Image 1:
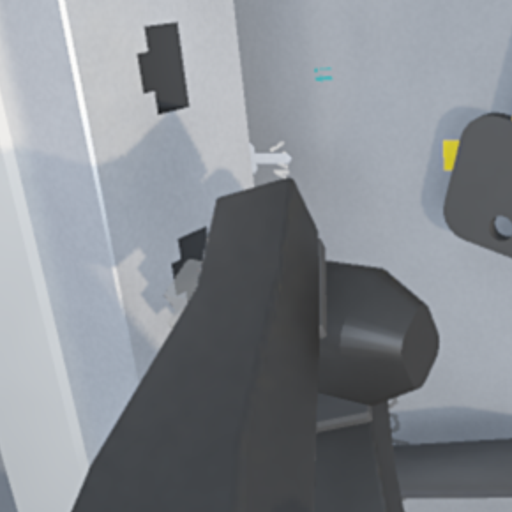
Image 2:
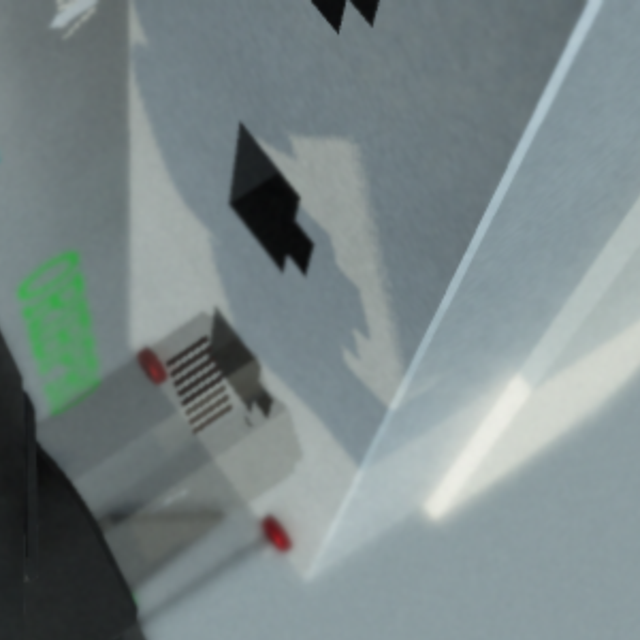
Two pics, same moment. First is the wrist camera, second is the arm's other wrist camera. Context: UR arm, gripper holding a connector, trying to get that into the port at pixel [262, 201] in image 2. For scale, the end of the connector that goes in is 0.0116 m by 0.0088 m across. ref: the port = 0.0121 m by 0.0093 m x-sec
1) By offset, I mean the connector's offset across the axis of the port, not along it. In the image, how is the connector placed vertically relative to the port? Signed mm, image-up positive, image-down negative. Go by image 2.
-11 mm
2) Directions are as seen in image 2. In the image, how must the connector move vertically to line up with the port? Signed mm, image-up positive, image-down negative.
+11 mm
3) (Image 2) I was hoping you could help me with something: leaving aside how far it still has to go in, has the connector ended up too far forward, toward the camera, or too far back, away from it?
forward
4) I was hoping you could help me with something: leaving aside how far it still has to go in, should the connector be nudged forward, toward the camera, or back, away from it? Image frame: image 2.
back
